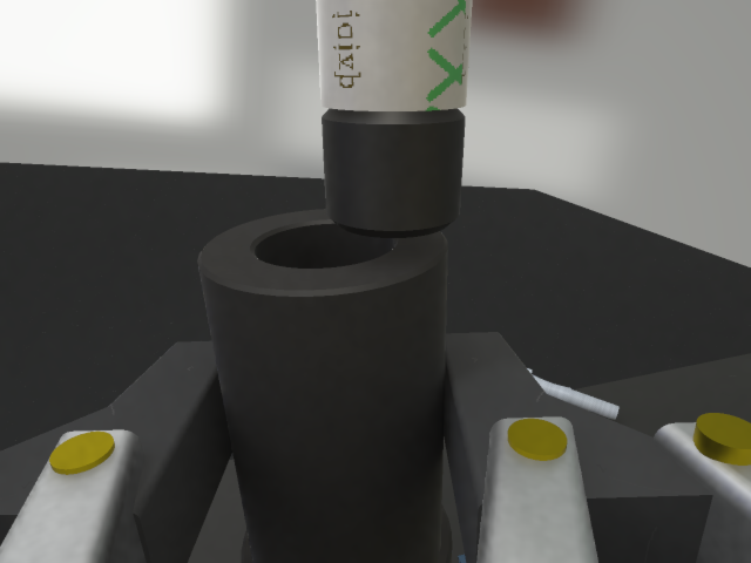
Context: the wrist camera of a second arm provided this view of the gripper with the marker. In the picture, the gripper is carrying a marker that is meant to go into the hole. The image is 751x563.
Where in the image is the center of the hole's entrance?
[325, 240]
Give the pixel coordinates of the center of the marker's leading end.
[392, 220]
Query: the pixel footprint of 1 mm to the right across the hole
9.5
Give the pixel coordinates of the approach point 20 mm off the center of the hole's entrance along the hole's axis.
[308, 31]
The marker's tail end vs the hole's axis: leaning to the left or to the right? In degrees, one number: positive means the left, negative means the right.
-1.5
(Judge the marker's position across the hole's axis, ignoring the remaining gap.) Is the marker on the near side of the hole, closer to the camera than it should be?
Yes
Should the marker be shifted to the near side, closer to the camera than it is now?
No
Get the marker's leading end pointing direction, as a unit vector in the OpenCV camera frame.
[0.00, 0.92, 0.40]
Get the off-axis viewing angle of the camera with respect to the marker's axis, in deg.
73.3 degrees
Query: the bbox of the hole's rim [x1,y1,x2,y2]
[254, 220, 394, 266]
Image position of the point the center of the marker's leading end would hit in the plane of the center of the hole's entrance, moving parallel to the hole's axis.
[393, 247]
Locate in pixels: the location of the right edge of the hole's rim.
[394, 237]
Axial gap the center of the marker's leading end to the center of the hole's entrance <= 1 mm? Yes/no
No
